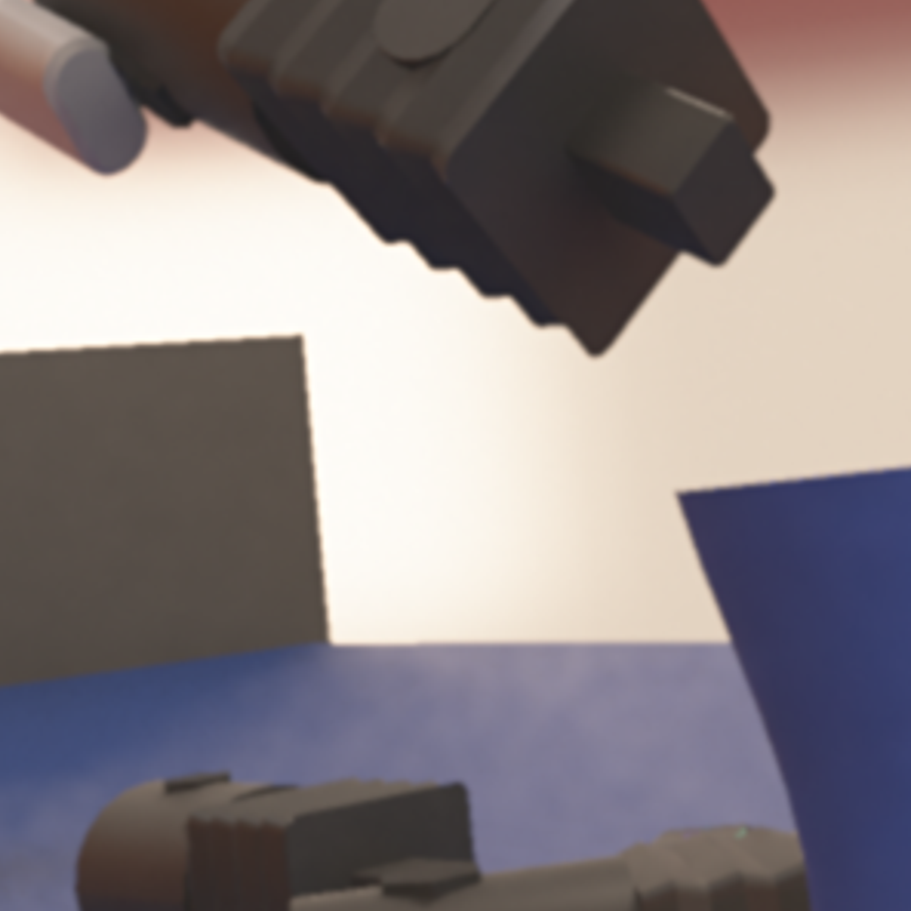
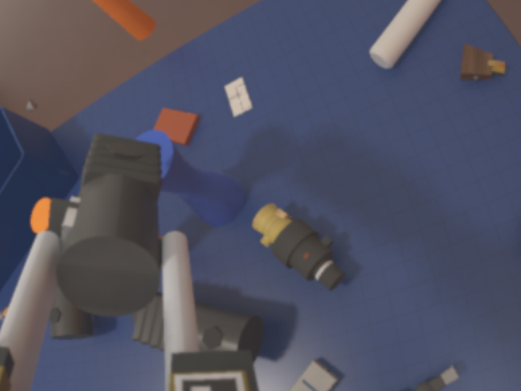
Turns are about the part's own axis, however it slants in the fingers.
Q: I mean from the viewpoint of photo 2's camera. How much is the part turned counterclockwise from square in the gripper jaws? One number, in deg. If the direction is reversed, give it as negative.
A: -12
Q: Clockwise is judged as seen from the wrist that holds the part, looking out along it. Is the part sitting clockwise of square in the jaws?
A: Yes
